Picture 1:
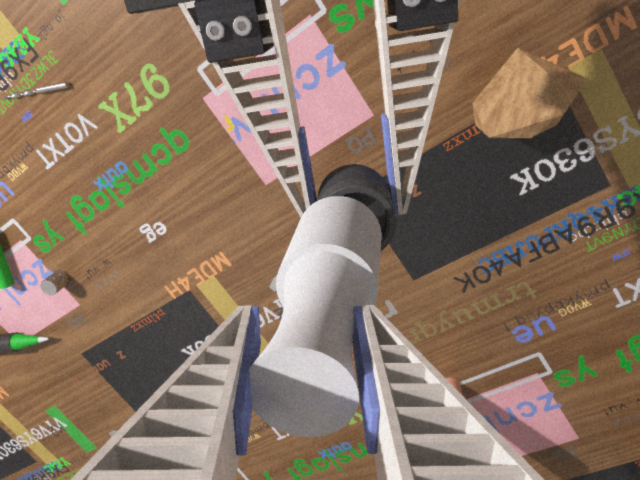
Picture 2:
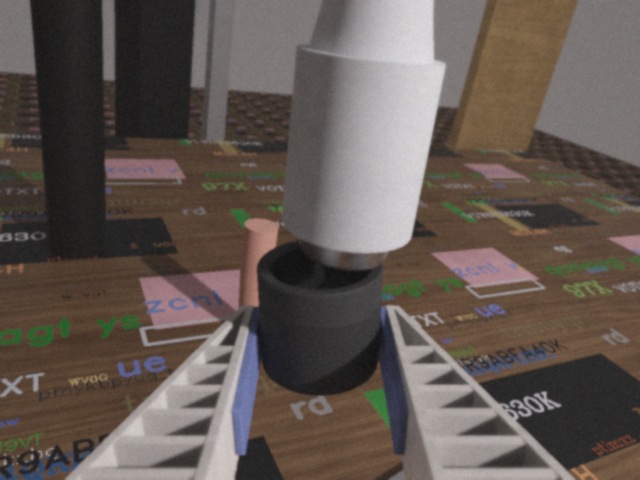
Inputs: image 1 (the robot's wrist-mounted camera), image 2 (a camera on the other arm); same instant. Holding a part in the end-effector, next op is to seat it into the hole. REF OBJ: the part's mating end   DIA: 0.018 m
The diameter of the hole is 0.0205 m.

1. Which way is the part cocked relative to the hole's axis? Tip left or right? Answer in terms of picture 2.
left
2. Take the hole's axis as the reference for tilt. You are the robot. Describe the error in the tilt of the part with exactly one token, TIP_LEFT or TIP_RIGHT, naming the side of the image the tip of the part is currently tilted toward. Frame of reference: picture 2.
TIP_LEFT
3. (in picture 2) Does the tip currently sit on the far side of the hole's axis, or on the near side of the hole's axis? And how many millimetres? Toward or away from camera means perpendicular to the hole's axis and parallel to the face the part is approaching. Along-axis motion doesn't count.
near side, 1.1 mm
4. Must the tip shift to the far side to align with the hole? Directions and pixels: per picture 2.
yes
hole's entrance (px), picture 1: (355, 224)
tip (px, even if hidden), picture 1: (341, 227)
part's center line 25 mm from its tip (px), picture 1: (332, 264)
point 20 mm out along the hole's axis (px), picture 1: (358, 252)
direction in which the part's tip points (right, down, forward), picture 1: [0.14, -0.44, 0.89]
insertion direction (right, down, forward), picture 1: [0.03, -0.43, 0.90]
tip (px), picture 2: (342, 250)
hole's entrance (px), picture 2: (319, 263)
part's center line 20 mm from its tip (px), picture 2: (356, 155)
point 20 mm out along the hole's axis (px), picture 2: (319, 171)
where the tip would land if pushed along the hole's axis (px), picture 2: (342, 266)
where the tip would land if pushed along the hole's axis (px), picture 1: (341, 223)
